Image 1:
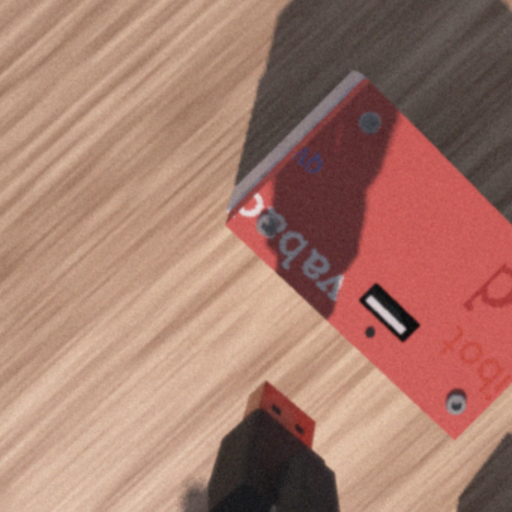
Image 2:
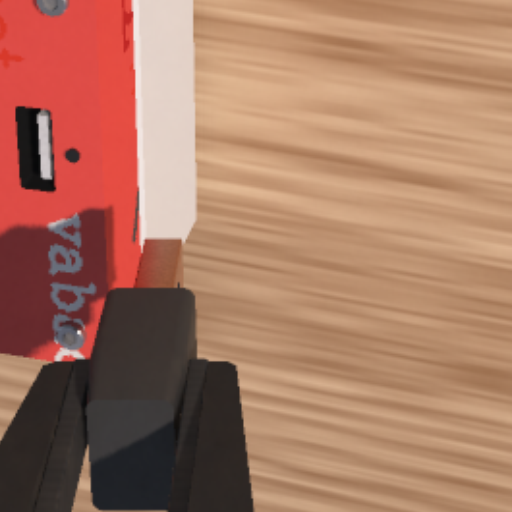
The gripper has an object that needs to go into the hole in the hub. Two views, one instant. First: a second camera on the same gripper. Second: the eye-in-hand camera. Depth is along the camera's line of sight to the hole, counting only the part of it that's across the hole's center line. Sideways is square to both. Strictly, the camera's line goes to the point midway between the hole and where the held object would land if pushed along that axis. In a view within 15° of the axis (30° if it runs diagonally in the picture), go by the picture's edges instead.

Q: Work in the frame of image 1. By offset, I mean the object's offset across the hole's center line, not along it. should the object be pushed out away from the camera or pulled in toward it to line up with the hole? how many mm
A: pulled in toward the camera, 8.3 mm
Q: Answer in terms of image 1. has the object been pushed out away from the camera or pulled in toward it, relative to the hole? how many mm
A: pushed out away from the camera, 8.3 mm
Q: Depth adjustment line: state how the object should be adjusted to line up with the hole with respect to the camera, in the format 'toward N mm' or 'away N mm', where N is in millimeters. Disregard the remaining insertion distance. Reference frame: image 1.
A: toward 8.3 mm
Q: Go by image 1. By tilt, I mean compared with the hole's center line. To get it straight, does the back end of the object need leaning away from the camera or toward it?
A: Toward the camera
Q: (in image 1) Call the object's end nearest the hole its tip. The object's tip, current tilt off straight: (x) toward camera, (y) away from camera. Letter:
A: x
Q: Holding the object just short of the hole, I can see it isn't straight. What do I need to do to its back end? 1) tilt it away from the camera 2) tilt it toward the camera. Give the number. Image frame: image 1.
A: 2
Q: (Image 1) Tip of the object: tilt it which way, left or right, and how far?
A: 8.5° to the left
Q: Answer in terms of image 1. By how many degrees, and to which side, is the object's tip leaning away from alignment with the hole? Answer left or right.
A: 8.5 degrees, right
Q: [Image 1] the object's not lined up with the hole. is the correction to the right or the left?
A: to the right
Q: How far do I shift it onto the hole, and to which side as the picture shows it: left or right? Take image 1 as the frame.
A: 22.1 mm to the right
